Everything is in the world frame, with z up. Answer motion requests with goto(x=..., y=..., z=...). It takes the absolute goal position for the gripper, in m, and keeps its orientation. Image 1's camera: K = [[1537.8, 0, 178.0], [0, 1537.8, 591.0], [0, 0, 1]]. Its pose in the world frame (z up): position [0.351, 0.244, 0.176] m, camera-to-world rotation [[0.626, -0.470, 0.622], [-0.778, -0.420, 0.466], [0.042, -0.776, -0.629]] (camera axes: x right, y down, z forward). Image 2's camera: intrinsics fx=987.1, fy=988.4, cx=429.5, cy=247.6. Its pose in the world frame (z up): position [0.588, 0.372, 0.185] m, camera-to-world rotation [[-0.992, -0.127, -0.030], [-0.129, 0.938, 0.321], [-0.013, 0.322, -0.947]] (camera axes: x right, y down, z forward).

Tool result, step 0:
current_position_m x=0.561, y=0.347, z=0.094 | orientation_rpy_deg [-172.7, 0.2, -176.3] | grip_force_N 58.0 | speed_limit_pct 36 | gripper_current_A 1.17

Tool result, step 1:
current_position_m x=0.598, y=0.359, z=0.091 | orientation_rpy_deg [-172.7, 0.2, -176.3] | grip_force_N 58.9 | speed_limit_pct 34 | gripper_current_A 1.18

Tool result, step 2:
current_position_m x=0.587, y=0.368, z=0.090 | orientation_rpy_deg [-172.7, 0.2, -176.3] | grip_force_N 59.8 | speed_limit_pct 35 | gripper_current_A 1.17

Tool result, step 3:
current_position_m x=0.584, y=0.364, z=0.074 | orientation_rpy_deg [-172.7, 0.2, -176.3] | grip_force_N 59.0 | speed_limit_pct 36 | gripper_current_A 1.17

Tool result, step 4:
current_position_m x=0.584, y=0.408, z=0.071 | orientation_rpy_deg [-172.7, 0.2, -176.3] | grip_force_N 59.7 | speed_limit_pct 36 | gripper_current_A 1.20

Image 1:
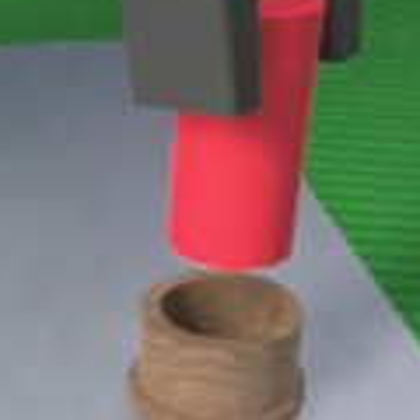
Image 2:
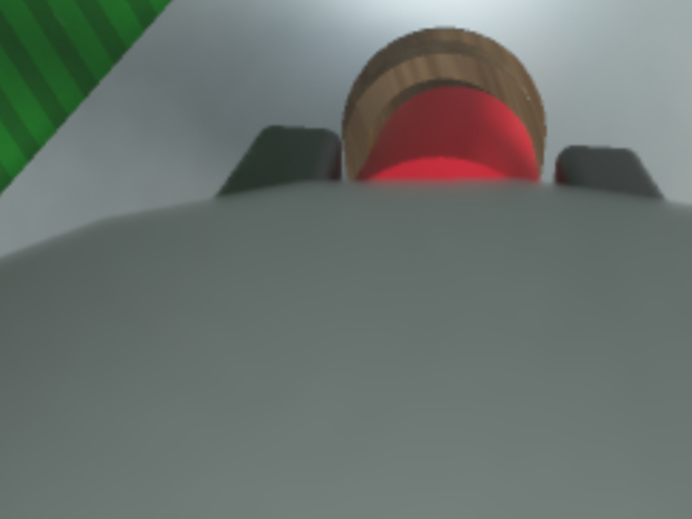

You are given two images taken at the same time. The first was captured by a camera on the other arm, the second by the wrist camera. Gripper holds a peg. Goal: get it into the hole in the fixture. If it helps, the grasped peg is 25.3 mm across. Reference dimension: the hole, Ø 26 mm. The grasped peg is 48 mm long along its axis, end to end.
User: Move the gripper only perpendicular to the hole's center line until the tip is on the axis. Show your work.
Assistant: Now at x=0.584, y=0.408, z=0.071
Move by x=0.001, y=0.002, z=0.000
x: 0.584 + 0.001 = 0.585
y: 0.408 + 0.002 = 0.410
z: 0.071 + 0.000 = 0.071
So: goto(x=0.585, y=0.410, z=0.071)
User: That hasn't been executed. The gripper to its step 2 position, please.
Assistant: goto(x=0.587, y=0.368, z=0.090)
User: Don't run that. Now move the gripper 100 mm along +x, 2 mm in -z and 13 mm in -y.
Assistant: goto(x=0.684, y=0.395, z=0.069)
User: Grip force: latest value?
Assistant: 59.7 N
